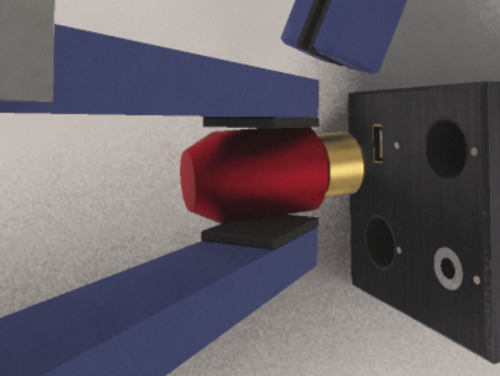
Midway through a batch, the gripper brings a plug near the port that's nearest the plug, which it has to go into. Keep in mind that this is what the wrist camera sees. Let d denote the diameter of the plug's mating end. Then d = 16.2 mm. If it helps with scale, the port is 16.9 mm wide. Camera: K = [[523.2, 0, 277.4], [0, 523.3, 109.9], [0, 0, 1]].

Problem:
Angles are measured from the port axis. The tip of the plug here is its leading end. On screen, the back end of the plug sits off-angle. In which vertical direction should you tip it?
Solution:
Up

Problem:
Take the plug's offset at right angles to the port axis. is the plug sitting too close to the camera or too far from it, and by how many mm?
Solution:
too far from the camera, 1 mm

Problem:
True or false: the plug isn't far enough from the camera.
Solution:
False

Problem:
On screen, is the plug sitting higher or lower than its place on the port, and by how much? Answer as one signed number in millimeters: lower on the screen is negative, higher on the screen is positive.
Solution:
-2 mm

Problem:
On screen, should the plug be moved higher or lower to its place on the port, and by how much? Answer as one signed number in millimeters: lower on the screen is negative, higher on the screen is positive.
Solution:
+2 mm

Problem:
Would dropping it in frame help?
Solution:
No
